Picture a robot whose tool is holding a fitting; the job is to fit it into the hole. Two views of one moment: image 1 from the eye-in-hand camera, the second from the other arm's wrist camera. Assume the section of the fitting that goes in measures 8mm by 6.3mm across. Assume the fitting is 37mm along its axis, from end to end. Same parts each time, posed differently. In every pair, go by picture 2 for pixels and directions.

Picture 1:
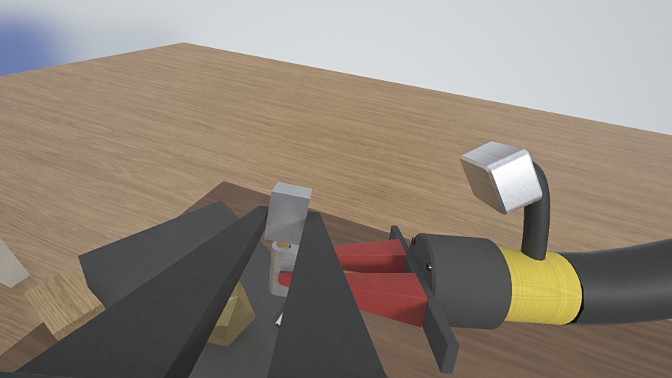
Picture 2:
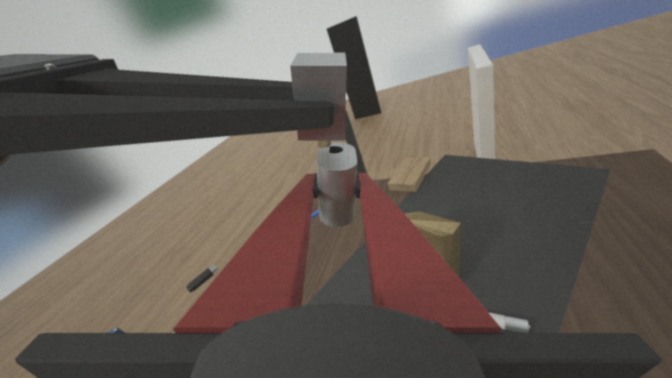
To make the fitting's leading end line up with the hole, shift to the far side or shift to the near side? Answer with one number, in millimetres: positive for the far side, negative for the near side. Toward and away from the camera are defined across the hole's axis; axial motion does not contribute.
0
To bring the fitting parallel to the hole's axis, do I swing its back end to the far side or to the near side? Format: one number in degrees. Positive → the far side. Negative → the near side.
5
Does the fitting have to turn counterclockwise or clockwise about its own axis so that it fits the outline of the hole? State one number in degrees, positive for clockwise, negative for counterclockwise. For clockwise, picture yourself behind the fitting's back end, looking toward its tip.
0

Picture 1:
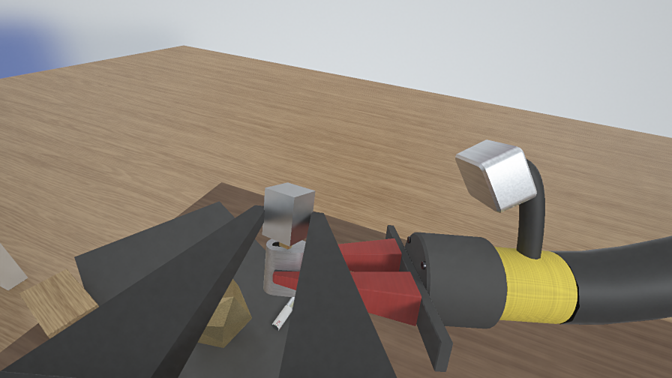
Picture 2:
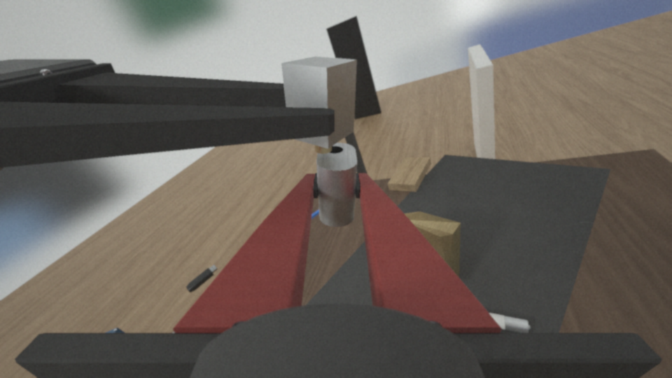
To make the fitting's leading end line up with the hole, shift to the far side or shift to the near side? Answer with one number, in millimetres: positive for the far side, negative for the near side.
5
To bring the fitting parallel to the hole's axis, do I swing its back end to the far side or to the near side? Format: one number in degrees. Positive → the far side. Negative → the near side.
0
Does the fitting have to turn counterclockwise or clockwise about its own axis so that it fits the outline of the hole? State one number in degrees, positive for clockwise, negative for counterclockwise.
-32
